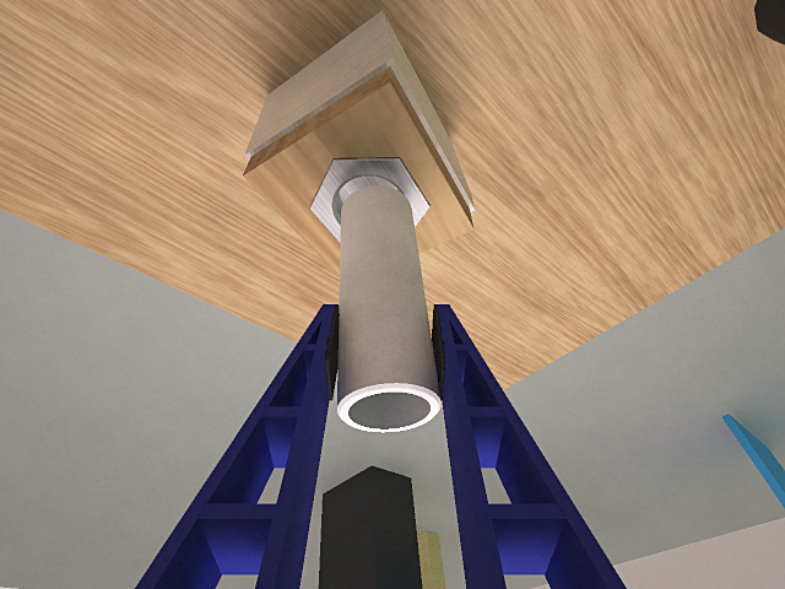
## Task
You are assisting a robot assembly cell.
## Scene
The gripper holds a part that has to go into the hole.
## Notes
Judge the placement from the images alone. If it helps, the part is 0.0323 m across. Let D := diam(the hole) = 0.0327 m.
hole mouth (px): [369, 208]
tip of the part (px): [376, 215]
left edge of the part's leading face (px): [340, 214]
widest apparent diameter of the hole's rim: 67 px
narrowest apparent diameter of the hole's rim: 56 px
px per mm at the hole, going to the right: 2.1
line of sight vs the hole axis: 35 degrees
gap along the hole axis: 0.014 m
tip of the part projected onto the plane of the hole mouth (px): [377, 197]
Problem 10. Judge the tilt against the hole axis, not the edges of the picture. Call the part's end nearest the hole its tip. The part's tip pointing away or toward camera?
toward
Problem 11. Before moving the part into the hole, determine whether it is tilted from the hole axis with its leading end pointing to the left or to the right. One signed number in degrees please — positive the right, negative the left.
-4
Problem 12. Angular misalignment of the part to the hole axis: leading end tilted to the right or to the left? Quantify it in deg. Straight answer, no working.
4 degrees left
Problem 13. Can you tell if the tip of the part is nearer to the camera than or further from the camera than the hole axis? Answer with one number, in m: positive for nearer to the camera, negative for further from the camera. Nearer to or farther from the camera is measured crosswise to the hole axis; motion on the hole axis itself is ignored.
0.006
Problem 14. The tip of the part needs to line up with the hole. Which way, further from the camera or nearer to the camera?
further
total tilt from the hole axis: 5 degrees
